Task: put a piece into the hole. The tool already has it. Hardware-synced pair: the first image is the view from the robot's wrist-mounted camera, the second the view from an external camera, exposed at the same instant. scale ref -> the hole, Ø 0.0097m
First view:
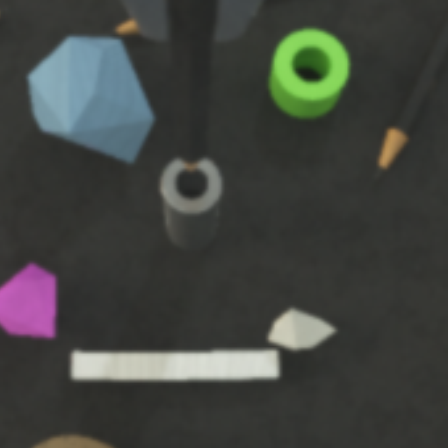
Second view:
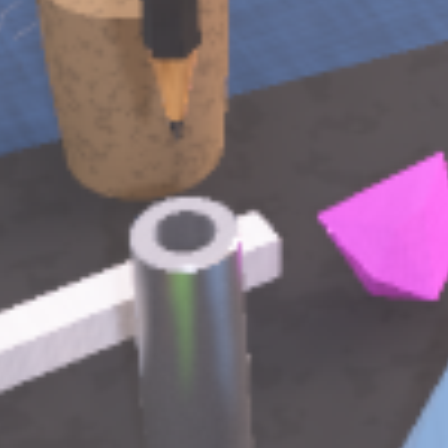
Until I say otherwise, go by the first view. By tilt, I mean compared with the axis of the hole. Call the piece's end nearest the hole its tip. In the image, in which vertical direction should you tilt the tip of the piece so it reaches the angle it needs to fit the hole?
Up
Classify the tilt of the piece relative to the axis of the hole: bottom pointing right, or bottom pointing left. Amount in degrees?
0°
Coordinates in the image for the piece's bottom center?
x=191, y=170
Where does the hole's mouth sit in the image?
x=191, y=183
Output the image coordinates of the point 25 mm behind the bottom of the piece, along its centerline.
x=191, y=139
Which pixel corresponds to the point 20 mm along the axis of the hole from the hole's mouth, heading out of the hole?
x=191, y=164
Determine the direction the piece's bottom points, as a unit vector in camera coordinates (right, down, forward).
[0.00, 0.47, 0.88]
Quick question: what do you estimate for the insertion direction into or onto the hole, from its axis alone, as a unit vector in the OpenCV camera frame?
[0.00, 0.44, 0.90]
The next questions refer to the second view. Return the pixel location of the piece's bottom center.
x=177, y=139
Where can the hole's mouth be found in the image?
x=184, y=231
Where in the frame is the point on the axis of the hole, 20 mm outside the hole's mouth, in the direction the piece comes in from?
x=178, y=127
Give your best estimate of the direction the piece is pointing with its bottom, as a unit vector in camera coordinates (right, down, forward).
[0.01, 0.88, 0.48]
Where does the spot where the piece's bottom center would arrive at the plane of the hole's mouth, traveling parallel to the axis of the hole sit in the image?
x=183, y=228
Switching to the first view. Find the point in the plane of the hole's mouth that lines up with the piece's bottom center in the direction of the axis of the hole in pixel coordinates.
x=191, y=186
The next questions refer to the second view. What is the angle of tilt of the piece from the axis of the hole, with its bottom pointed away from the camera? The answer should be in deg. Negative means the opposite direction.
2
